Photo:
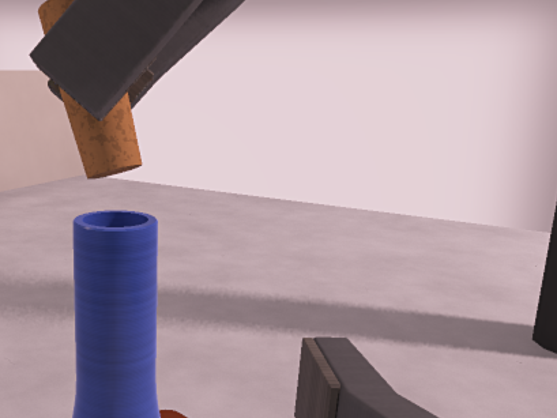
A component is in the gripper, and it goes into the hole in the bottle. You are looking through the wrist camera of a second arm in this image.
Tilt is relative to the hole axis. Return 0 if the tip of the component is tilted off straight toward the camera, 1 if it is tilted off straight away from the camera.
0
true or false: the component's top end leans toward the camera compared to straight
false
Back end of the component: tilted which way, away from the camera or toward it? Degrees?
Away from the camera, 15°
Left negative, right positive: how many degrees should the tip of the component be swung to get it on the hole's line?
-14°
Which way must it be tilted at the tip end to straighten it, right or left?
left
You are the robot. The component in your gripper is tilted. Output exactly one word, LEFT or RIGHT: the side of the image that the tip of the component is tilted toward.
RIGHT
